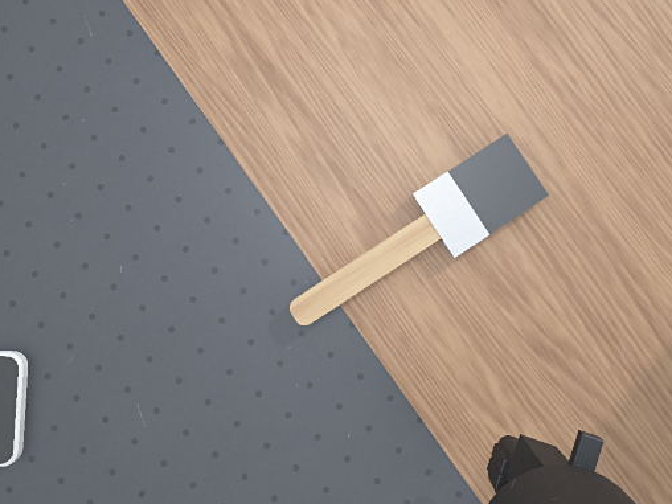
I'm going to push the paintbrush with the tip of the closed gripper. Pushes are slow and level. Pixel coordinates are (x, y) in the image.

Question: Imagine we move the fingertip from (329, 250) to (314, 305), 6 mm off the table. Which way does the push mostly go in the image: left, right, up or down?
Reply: down

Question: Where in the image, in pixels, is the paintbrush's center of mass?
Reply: (434, 224)

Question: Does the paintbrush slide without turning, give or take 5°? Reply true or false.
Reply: false
